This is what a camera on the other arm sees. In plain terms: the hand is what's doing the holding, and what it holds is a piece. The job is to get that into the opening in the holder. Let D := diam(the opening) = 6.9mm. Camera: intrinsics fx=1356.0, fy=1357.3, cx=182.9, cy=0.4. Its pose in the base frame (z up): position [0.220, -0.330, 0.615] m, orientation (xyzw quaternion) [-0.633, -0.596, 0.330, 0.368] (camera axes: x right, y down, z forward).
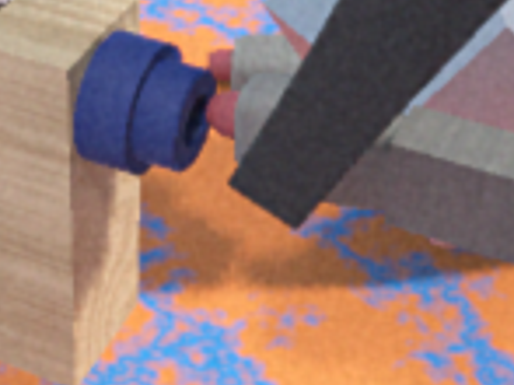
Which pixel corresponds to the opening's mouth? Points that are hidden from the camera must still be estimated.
(196,121)
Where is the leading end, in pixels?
(213,108)
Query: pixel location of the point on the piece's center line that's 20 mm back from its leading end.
(358,152)
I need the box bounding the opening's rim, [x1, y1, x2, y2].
[185, 95, 207, 147]
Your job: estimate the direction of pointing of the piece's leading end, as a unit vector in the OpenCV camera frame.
[-0.89, -0.23, 0.40]
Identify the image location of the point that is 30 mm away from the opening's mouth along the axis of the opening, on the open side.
(420,187)
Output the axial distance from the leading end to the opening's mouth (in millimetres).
2
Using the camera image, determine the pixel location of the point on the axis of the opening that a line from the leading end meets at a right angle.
(208,125)
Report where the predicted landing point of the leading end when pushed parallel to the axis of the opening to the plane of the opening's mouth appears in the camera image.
(201,105)
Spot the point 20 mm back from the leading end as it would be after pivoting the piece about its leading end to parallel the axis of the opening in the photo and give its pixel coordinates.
(360,151)
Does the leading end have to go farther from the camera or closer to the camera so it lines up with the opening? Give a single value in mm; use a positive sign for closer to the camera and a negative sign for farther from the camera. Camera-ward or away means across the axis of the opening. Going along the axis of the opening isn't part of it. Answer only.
0
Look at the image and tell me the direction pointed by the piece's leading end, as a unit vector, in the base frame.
[-0.52, -0.85, -0.02]
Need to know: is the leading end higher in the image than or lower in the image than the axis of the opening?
higher
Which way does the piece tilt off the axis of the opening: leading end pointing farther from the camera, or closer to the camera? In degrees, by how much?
3° farther
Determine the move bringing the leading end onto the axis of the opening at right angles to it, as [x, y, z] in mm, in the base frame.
[1.3, -0.8, -1.6]
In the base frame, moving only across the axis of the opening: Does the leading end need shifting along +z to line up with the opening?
no
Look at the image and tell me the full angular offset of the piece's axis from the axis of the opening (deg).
3
